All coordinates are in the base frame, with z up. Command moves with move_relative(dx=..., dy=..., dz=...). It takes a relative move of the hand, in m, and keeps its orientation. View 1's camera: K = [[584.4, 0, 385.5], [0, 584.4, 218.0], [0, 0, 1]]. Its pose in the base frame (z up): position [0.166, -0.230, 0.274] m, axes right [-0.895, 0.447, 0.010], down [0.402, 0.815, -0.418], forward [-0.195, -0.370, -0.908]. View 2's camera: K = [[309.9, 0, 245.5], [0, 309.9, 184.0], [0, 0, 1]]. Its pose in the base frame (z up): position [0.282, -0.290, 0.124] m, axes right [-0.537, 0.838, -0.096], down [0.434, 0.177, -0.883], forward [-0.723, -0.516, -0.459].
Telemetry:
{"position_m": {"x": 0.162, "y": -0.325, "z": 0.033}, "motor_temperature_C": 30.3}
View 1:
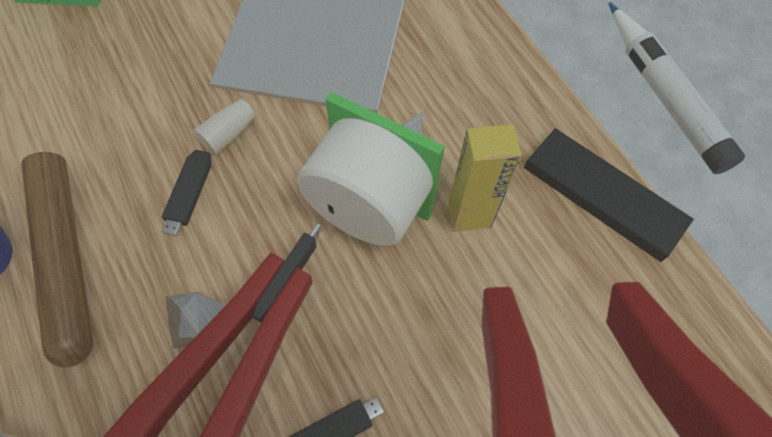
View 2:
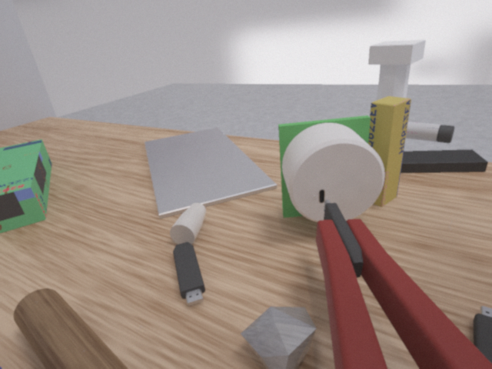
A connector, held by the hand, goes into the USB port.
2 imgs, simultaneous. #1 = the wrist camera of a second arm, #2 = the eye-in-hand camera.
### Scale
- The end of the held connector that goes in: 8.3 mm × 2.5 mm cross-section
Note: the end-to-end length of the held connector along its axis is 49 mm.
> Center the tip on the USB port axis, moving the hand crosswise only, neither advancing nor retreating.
move_relative(dx=0.000, dy=0.000, dz=0.000)
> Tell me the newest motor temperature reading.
30.3 C
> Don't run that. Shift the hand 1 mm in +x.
move_relative(dx=0.001, dy=0.000, dz=0.000)
